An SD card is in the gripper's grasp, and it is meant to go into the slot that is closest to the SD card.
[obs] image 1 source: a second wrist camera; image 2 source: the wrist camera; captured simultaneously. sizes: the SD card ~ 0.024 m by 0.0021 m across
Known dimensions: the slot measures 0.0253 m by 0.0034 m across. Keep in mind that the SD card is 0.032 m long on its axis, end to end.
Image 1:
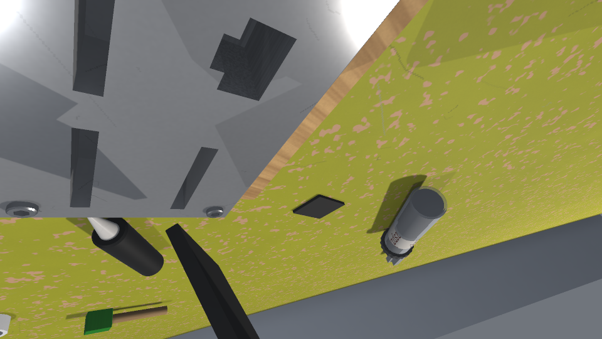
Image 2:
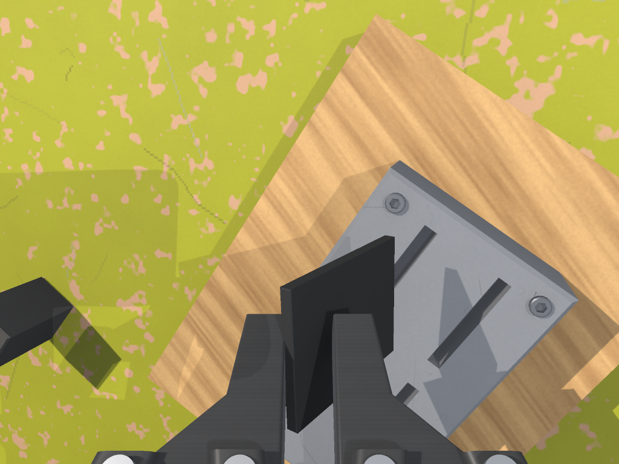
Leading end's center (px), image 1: [196, 250]
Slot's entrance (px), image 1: [191, 182]
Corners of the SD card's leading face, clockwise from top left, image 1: [164, 229], [177, 222], [218, 264], [210, 270]
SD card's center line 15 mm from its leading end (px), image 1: [233, 320]
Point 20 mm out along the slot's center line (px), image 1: [198, 273]
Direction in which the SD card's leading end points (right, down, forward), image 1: [-0.60, -0.65, 0.47]
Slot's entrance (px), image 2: [397, 273]
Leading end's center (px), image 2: [389, 294]
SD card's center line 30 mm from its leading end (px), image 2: [296, 357]
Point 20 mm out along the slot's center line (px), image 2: [386, 302]
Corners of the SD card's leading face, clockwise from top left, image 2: [385, 234], [395, 236], [393, 350], [384, 347]
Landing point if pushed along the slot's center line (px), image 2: [397, 272]
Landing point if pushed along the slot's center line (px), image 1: [191, 183]
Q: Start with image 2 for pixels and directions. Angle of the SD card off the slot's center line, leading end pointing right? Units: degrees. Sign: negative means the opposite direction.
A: 19
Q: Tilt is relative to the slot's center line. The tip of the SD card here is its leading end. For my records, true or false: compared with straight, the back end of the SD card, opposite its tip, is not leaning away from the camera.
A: False
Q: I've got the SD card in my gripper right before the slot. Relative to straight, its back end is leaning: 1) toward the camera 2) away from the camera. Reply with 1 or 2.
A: 2
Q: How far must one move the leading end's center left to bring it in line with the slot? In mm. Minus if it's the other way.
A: 0.1
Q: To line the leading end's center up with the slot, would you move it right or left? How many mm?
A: Left, 0.1 mm
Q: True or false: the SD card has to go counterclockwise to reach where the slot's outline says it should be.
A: False.
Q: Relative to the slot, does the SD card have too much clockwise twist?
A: No.
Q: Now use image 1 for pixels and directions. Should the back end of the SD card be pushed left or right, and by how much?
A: Left, 19°
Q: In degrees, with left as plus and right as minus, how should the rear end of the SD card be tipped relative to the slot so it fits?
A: +19°
